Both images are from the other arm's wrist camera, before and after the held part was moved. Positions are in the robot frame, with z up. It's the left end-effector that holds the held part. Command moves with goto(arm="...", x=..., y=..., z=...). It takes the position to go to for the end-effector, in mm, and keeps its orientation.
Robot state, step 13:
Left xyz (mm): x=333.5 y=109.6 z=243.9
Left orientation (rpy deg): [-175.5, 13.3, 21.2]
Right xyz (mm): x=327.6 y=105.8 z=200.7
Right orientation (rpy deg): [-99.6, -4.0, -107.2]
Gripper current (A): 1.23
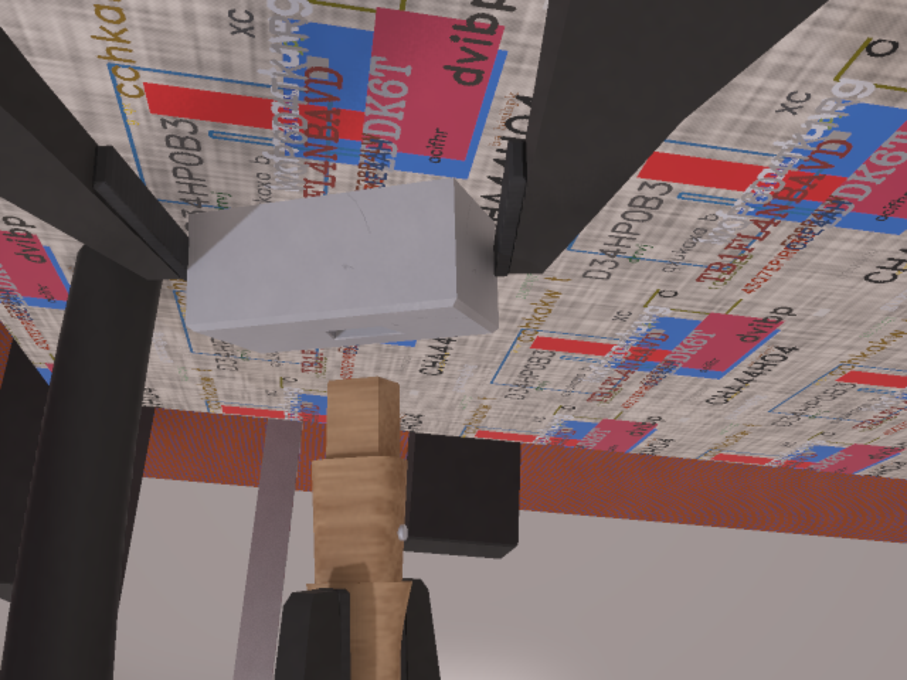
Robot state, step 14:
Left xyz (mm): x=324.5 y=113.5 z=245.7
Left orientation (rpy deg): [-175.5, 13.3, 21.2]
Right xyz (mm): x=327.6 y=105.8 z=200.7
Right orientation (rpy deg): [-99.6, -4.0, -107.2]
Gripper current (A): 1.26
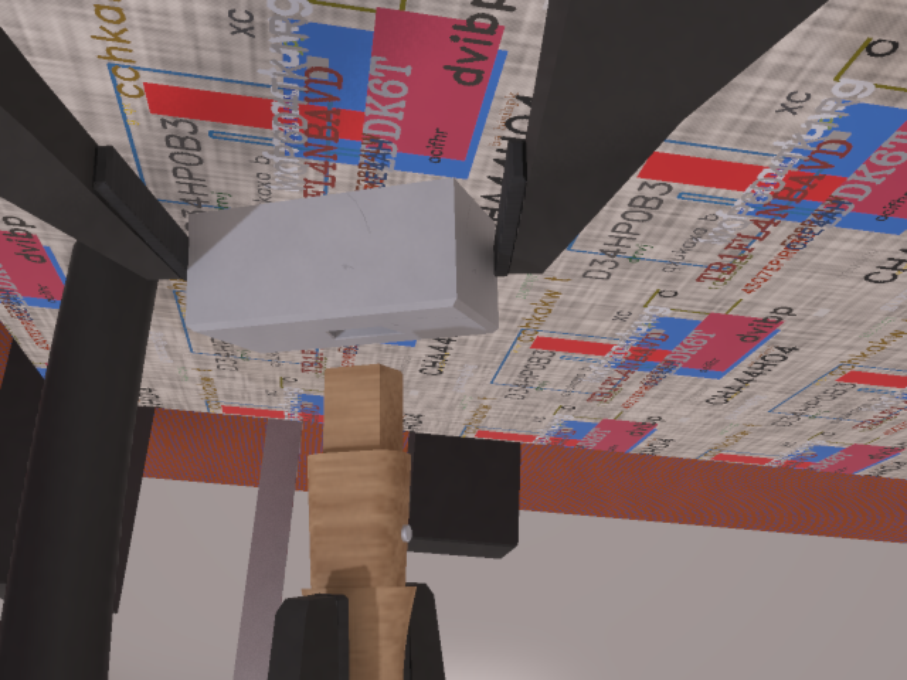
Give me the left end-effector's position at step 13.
x=333.5 y=109.6 z=243.9
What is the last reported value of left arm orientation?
[-175.5, 13.3, 21.2]
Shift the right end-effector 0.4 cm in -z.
goto(arm="right", x=327.6, y=105.8, z=196.7)
